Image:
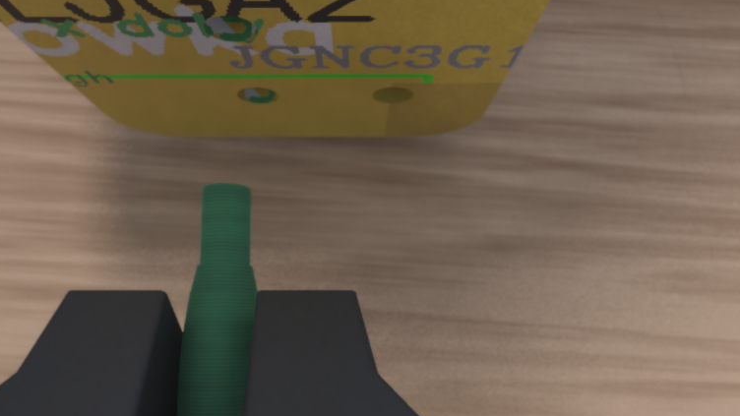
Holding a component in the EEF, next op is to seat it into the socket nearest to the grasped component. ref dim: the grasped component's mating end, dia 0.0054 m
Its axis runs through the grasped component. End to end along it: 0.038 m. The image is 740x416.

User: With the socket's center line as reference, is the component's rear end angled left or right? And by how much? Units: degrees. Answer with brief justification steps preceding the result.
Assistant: Tip at [226, 188]
20 mm back along its center line: [222, 370]
If it were straight, that would be at [221, 370]
The difference has a component of 1.2 px right
At about 9.55 px/mm, that's 1.2 / 9.55 = 0.1 mm
Its rear end leans asin(0.1 / 20) = 0° that way
Answer: 0°

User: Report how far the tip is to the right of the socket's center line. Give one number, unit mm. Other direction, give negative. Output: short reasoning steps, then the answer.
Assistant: Tip at [226, 188], socket at [230, 29]
Gap along the axis ≈ 18.8 mm
Pushed straight in, it lands at [231, 30]
Its miss has a component of 0.7 px right
Scale that way ≈ 8.83 px/mm
Offset = 0.7 / 8.83 = 0.1 mm
Answer: 0.1

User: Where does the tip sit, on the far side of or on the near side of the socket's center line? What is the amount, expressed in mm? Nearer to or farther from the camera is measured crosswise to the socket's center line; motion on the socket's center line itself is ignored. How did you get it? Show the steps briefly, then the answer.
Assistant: Tip at [226, 188], socket at [230, 29]
Gap along the axis ≈ 18.8 mm
Pushed straight in, it lands at [231, 30]
Its miss has a component of 1.5 px to the far side
Scale that way ≈ 4.16 px/mm
Offset = 1.5 / 4.16 = 0.4 mm
Answer: 0.4 mm to the far side

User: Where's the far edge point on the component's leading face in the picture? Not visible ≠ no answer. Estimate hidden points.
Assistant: [226, 194]

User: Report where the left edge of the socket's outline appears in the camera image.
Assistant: [203, 26]

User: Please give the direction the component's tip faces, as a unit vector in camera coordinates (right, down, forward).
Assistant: [-0.01, -0.99, 0.15]

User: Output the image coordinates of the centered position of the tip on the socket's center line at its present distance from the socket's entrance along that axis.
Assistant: [226, 187]
